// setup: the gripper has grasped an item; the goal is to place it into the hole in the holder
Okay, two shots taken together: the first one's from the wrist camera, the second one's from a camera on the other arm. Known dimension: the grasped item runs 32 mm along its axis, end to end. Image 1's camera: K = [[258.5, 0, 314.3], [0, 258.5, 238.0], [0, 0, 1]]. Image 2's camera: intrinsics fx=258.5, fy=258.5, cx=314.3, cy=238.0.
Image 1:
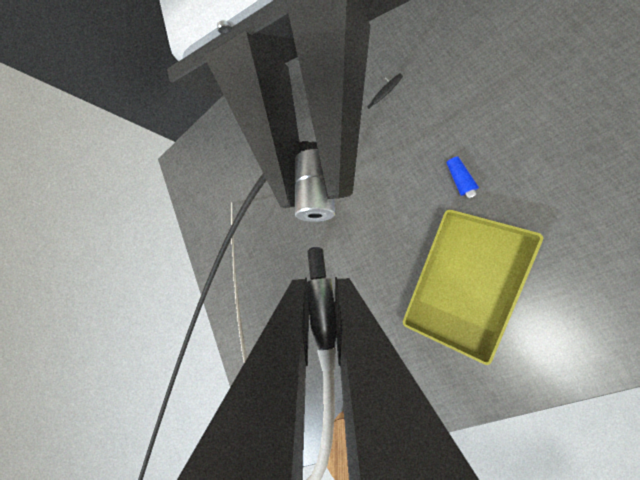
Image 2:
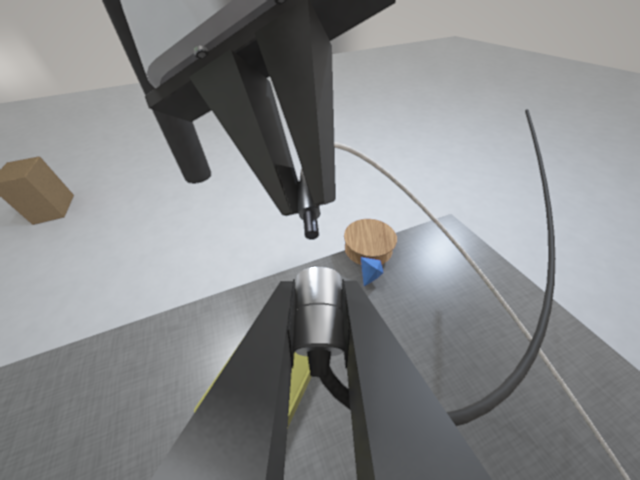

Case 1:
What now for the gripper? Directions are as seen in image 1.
Tilt the item's tail end 5 degrees left, pivoting on its leading end. Shift the item 5 mm farther from the camera. Then slide it straight in.
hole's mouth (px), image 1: [315, 215]
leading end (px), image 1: [314, 248]
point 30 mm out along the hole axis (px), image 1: [316, 297]
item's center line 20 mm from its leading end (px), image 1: [321, 308]
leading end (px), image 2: [312, 236]
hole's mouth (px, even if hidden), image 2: [318, 277]
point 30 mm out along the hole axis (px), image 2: [317, 211]
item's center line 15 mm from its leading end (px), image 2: [309, 207]
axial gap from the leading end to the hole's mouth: 14 mm
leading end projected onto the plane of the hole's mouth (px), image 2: [311, 270]
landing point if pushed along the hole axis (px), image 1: [314, 210]
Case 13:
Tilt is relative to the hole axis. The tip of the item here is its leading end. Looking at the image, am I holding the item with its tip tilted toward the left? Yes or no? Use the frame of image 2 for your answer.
No
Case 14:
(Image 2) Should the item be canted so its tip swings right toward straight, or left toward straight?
Left
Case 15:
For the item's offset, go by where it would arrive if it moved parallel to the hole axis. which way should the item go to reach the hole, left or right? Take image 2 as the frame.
right
